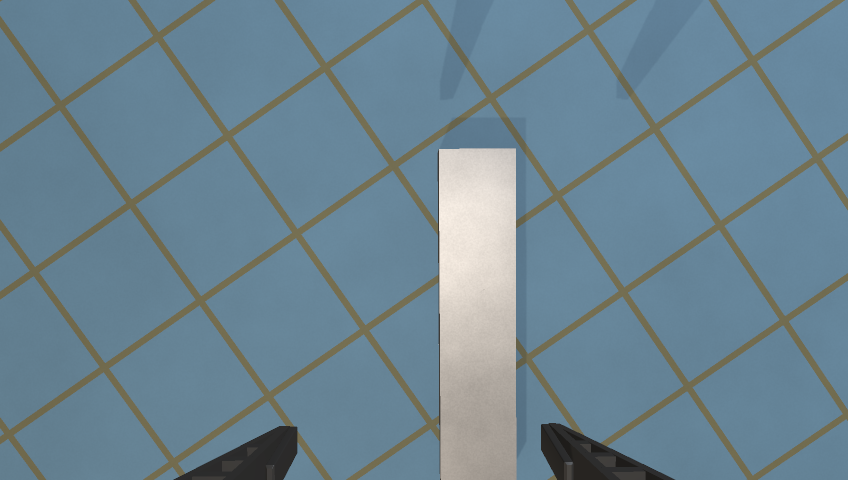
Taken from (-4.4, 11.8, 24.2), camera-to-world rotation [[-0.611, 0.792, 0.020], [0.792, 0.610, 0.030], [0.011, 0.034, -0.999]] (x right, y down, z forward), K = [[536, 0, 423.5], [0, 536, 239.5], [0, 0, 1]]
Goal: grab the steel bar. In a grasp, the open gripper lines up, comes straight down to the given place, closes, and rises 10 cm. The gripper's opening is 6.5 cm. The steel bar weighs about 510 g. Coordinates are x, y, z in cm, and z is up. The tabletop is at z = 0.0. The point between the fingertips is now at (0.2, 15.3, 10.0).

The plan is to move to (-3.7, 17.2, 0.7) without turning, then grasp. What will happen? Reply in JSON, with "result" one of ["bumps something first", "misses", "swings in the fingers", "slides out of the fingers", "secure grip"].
{"result": "secure grip"}

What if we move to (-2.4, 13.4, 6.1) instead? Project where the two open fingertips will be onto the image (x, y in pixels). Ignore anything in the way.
(324, 297) and (515, 295)

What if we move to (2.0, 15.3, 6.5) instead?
(287, 440) and (482, 438)

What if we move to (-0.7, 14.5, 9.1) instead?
(300, 383) and (529, 381)

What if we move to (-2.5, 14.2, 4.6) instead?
(351, 303) and (528, 302)

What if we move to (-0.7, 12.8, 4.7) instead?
(288, 319) and (466, 318)

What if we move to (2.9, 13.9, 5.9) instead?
(244, 425) and (432, 424)
